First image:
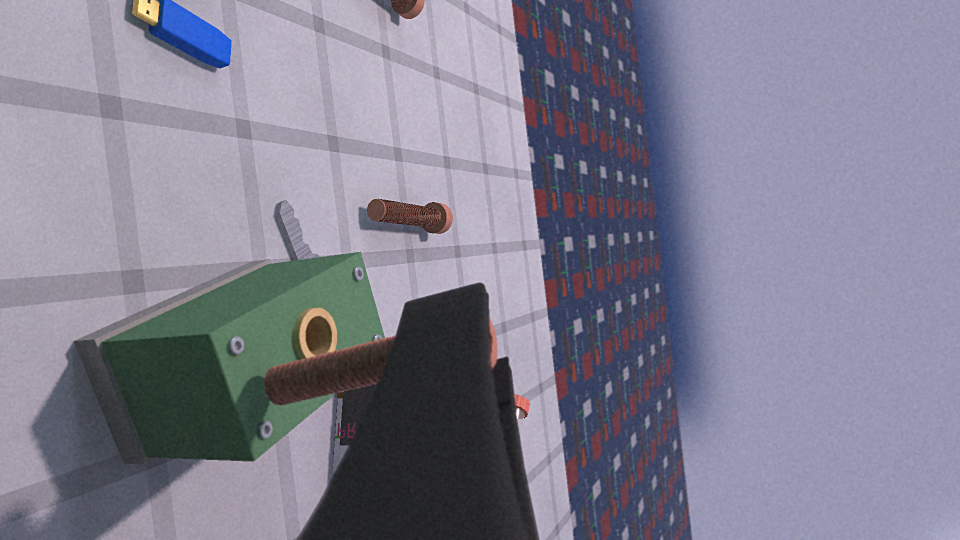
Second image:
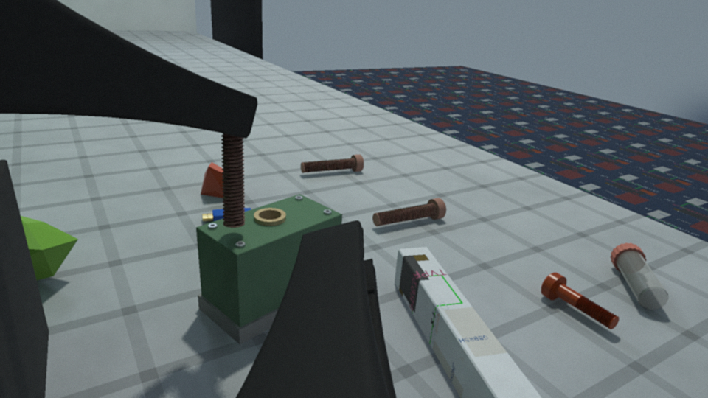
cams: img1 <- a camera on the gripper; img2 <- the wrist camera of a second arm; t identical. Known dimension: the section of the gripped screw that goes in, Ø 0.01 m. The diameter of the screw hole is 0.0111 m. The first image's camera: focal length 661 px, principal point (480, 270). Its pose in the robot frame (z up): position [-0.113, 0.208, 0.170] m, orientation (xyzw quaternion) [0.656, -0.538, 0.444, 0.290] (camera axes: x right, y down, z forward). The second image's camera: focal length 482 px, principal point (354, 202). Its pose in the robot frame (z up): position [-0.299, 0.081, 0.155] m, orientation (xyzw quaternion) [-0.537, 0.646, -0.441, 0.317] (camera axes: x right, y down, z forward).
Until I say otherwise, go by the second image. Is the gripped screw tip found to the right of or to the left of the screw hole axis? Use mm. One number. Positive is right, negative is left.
-16.8
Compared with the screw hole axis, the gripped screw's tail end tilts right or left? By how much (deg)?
Right, 1.0°
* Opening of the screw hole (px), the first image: (319, 336)
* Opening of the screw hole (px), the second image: (270, 214)
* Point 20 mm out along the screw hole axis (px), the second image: (269, 176)
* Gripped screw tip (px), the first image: (277, 385)
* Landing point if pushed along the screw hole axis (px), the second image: (234, 230)
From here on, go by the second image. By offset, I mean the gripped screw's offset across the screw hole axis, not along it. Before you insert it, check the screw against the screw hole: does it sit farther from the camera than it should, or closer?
Closer
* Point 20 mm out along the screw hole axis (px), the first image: (379, 332)
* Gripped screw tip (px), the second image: (234, 224)
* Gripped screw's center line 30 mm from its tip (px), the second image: (232, 159)
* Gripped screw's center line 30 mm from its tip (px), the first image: (380, 361)
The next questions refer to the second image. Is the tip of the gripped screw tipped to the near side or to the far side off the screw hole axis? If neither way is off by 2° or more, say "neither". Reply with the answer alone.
Near side
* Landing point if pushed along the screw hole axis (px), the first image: (267, 386)
